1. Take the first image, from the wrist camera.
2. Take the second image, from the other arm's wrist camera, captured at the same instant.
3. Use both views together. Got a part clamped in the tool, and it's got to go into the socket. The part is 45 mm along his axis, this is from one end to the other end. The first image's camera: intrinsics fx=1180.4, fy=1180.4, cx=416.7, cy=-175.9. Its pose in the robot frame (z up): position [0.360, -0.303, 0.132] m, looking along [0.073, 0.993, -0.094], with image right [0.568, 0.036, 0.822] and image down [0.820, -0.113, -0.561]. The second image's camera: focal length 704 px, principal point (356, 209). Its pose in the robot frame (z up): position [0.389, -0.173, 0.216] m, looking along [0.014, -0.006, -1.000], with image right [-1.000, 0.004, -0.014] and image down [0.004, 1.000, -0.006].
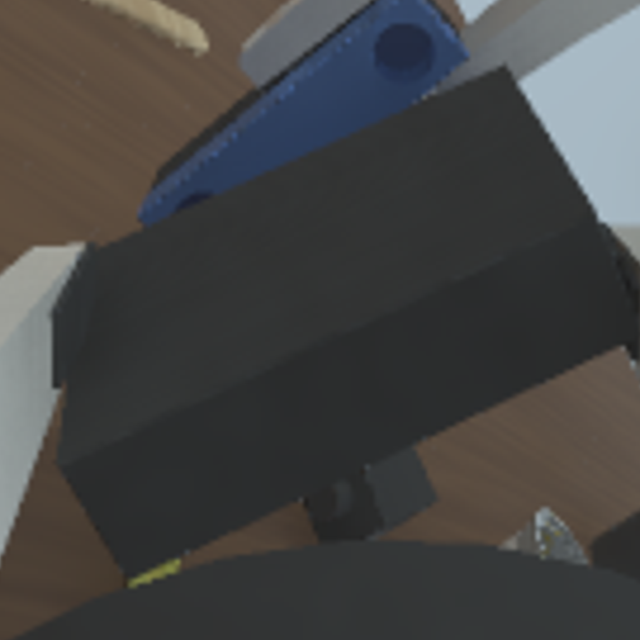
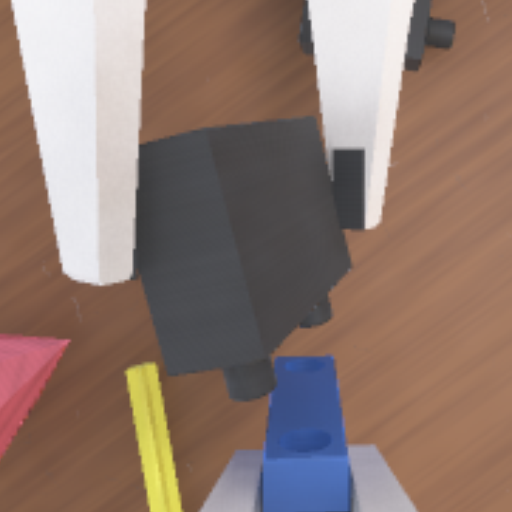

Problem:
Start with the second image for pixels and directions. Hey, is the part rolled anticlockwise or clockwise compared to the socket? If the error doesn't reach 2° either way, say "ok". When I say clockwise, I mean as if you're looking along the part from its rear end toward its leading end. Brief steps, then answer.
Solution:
Across its leading end, its midline runs from (270, 356) to (308, 349)
Matched to the socket, that would run from (268, 358) to (309, 347)
So it's rolled about 17° clockwise
So: Clockwise
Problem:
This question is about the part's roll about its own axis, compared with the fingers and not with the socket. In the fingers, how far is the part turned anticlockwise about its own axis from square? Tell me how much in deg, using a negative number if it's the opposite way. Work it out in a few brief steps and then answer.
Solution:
Across its leading end, its midline runs from (270, 356) to (308, 349)
Square in the fingers, that would run from (273, 353) to (304, 352)
So it's rolled about 21° anticlockwise
So: 21
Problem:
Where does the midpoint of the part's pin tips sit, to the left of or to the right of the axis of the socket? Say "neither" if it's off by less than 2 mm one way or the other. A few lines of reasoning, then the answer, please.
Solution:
Leading end at (289, 352), socket at (305, 397)
Gap along the axis ≈ 9.3 mm
Pushed straight in, it lands at (289, 398)
Its miss has a component of 15.3 px to the left
Scale that way ≈ 5.06 px/mm
Offset = 15.3 / 5.06 = 3.0 mm
So: Left
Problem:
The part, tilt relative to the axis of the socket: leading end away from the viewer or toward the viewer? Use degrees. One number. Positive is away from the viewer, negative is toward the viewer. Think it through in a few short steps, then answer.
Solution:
If it were straight, the part would be seen about 72° from end-on
It's seen about 74° from end-on
Its rear end leans 74 - 72 = 2° away from the viewer, so its leading end points toward the viewer
So: -2
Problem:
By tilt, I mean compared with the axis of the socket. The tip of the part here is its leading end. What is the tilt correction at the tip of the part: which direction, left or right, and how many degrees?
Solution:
Left, 13°
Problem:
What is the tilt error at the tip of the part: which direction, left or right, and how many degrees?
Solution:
Right, 13°
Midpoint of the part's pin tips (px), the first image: (315, 174)
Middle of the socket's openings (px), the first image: (304, 137)
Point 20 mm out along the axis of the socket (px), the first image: (299, 185)
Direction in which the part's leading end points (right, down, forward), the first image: [-0.19, -0.23, 0.95]
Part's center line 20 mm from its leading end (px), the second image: (263, 255)
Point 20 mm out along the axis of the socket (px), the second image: (303, 299)
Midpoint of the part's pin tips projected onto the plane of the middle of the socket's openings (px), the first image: (317, 153)
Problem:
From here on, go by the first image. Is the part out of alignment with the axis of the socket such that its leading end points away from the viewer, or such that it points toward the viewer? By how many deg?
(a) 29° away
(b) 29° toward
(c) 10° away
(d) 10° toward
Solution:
d
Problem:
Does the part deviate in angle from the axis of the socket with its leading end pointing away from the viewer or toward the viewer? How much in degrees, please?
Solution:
10° toward
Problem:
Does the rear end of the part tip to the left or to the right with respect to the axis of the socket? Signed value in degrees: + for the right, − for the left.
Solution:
8
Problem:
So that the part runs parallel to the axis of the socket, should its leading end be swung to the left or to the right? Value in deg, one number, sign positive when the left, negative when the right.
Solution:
-8
